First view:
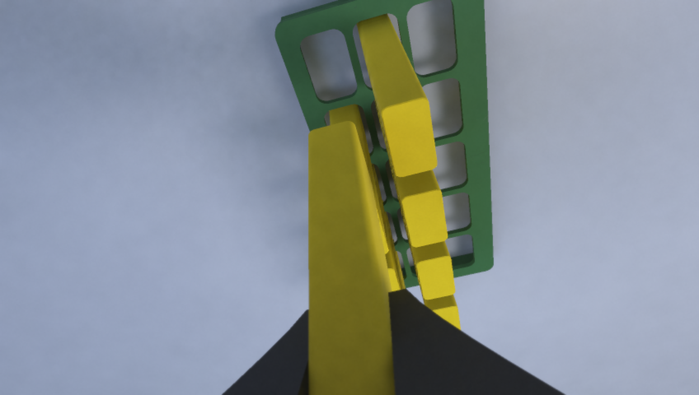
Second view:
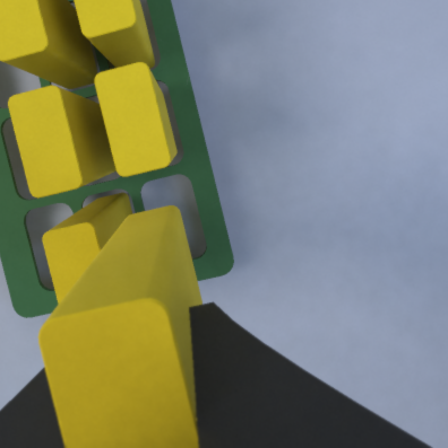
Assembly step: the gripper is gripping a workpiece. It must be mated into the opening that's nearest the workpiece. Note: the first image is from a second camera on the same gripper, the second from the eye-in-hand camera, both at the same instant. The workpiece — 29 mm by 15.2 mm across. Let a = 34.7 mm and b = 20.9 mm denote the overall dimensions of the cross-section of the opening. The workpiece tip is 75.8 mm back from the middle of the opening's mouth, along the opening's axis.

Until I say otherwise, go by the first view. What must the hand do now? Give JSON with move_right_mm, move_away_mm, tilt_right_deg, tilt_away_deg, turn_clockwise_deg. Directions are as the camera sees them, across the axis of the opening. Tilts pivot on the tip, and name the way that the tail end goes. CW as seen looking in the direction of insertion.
{"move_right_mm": -0.8, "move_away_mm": 0.6, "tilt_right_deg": 0, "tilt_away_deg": 0, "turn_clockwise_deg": 0}
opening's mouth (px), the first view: [329, 68]
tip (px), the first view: [341, 161]
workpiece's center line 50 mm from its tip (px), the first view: [354, 283]
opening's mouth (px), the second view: [173, 219]
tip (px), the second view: [163, 262]
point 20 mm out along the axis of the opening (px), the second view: [172, 227]
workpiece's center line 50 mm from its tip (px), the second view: [151, 322]
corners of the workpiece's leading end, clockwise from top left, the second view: [122, 216], [178, 203], [204, 308], [148, 320]
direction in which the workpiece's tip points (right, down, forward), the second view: [0.10, -0.06, 0.99]
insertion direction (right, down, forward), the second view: [0.10, -0.06, 0.99]
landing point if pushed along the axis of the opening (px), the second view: [171, 221]
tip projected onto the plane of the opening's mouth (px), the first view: [331, 67]
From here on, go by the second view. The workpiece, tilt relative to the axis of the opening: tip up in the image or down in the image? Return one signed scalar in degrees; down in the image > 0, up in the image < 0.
0
